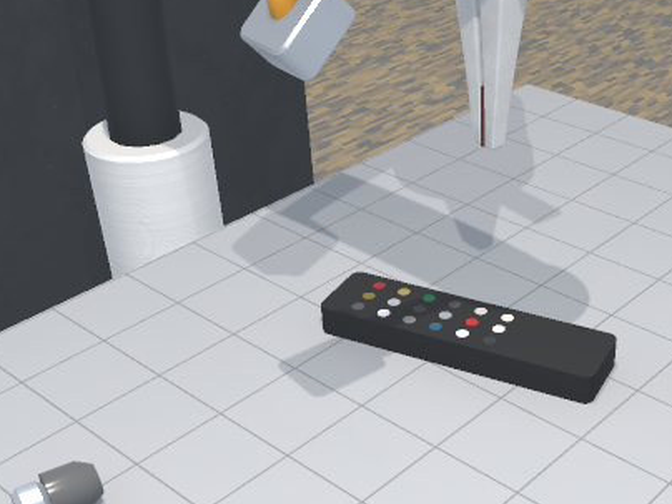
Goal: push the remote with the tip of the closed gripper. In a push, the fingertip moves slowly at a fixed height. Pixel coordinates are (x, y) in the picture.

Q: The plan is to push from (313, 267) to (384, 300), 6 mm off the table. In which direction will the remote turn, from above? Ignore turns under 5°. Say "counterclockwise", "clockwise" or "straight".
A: straight
